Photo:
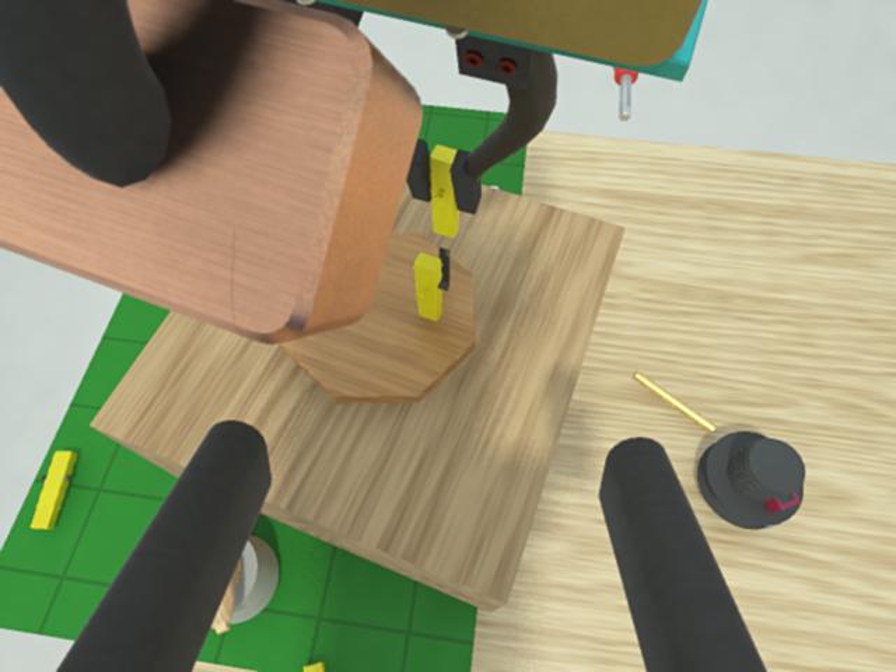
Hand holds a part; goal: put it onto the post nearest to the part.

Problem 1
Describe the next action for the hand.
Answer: Move the part 0.8 mm left and 2.0 mm away from the camera. Then guide it straight on.
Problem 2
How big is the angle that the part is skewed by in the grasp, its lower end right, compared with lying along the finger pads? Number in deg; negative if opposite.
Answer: 0.2
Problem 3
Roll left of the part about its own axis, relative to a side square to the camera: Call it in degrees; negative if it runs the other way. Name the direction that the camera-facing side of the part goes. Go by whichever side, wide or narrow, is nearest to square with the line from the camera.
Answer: 22.1
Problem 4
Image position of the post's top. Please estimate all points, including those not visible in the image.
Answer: (444, 249)
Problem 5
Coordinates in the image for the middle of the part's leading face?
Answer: (445, 230)
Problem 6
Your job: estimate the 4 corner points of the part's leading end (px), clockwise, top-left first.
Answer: (438, 222), (458, 229), (454, 238), (433, 232)
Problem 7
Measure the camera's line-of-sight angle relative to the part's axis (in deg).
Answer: 38.0°
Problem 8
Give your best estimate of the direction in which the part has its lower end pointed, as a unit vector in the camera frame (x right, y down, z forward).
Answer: [0.00, 0.46, 0.89]
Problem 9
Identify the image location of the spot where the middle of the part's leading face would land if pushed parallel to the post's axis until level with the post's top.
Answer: (446, 252)
